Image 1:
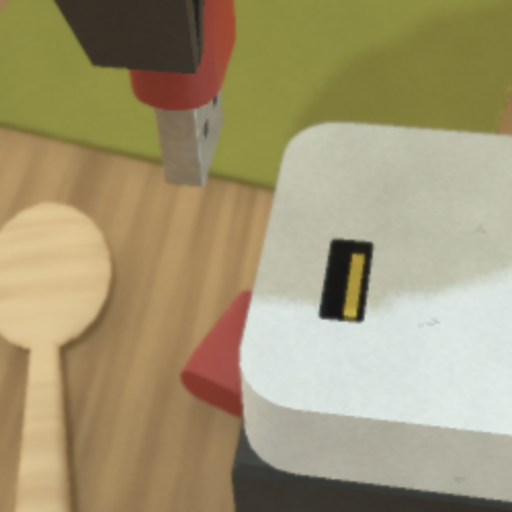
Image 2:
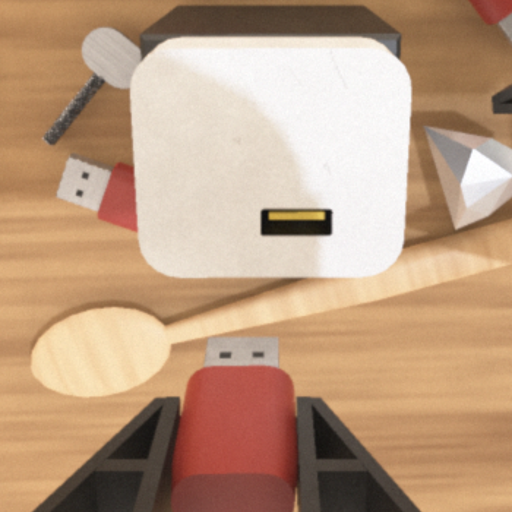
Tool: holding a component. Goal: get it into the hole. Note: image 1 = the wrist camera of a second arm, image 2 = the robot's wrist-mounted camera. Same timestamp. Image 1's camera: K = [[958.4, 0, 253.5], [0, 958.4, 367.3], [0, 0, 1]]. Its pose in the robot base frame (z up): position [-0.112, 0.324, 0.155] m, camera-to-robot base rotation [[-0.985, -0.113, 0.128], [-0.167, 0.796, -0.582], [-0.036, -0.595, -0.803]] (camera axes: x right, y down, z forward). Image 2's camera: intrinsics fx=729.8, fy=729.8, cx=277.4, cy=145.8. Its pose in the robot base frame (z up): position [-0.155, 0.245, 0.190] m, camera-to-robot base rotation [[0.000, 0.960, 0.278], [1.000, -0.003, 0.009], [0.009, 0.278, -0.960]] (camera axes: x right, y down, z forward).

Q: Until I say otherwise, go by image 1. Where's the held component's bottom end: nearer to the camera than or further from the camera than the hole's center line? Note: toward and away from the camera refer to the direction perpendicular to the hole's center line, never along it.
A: Further
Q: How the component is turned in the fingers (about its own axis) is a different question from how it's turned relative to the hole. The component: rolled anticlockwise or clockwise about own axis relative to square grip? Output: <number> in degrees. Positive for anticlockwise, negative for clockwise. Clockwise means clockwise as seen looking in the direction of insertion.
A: 0
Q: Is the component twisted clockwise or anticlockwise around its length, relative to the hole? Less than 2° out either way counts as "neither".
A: neither
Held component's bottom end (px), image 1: [195, 151]
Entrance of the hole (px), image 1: [346, 279]
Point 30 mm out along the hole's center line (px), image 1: [360, 58]
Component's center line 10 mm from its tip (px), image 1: [187, 80]
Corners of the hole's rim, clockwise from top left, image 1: [331, 237], [374, 241], [363, 323], [317, 318]
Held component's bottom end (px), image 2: [243, 348]
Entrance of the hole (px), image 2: [296, 222]
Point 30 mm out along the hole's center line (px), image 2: [304, 306]
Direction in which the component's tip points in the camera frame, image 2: [-0.01, -0.28, 0.96]
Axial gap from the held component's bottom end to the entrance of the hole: 9 mm
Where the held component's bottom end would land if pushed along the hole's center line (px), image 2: [245, 320]
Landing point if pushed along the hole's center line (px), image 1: [201, 208]
